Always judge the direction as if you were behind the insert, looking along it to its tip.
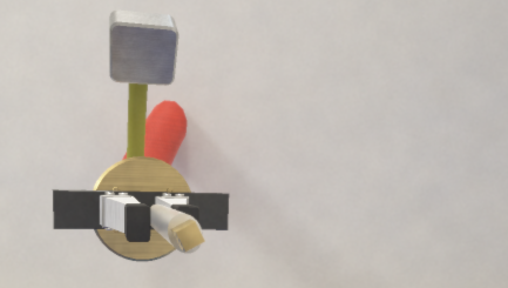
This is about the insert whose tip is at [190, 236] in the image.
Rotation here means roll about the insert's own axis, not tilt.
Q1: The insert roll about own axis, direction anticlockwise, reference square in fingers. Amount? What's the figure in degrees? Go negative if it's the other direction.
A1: -28
